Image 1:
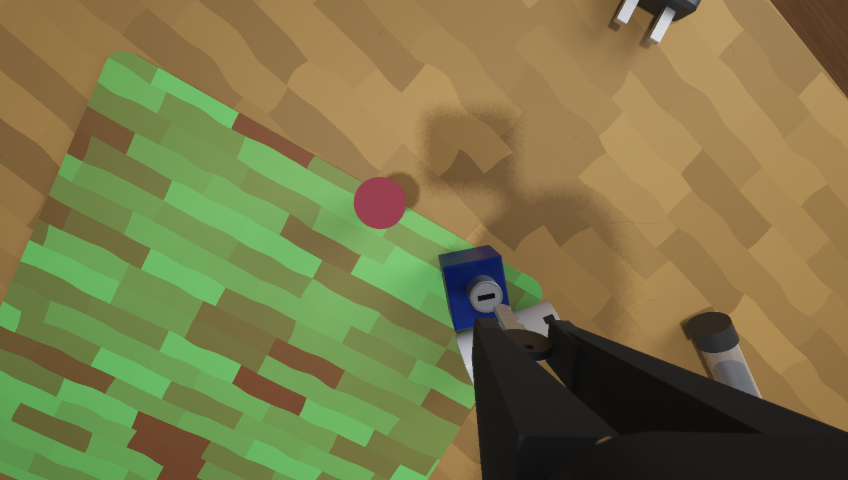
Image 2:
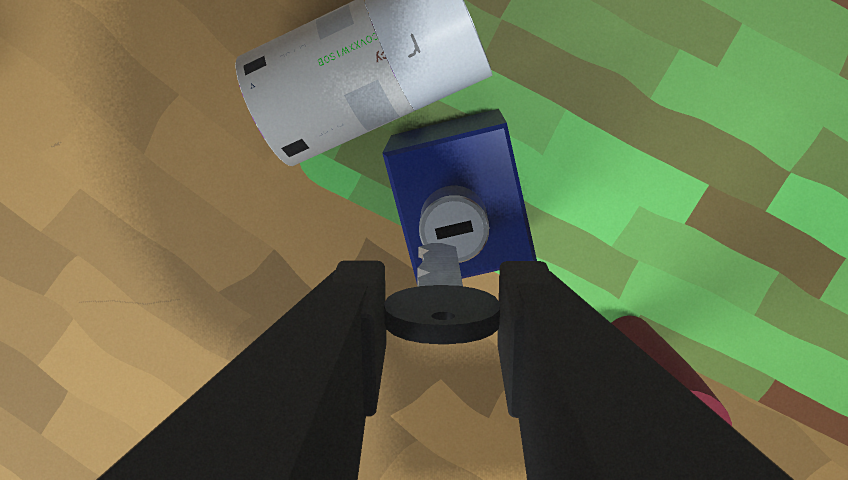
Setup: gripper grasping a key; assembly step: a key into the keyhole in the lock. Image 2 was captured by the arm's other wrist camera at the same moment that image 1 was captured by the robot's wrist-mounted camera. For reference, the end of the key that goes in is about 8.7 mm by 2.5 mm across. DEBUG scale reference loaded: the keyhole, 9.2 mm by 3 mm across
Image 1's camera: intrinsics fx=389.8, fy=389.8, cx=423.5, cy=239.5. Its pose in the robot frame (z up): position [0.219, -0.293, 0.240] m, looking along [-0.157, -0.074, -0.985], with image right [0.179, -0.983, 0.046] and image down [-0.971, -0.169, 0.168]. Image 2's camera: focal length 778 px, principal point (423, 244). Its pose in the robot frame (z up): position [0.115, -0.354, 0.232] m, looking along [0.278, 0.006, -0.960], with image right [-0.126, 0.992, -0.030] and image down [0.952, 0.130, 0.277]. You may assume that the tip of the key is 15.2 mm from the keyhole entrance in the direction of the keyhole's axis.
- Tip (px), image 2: (436, 248)
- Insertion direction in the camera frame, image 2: [0.03, -0.28, 0.96]
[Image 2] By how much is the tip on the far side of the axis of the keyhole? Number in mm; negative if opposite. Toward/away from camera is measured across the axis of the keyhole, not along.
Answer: 0
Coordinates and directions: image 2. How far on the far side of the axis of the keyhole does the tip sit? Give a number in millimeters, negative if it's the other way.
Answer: 0
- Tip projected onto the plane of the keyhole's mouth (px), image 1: (494, 296)
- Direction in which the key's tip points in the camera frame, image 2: [-0.01, -0.27, 0.96]
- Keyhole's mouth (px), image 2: (454, 230)
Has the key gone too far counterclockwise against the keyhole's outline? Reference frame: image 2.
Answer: No
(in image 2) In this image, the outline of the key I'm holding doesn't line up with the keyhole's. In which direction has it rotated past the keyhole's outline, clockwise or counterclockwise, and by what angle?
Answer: Clockwise, 14°.
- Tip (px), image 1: (501, 306)
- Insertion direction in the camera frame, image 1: [-0.05, -0.17, 0.98]
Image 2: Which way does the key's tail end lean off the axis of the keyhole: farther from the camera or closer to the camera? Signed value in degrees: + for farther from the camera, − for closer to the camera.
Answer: 0
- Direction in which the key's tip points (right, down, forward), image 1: [-0.01, -0.17, 0.98]
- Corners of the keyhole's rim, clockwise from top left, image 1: (477, 296), (494, 292), (495, 298), (478, 301)
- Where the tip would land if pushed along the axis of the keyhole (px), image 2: (437, 231)
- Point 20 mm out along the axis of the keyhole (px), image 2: (454, 253)
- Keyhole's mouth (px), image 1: (486, 297)
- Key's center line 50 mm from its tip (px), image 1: (529, 354)
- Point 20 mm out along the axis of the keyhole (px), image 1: (494, 310)
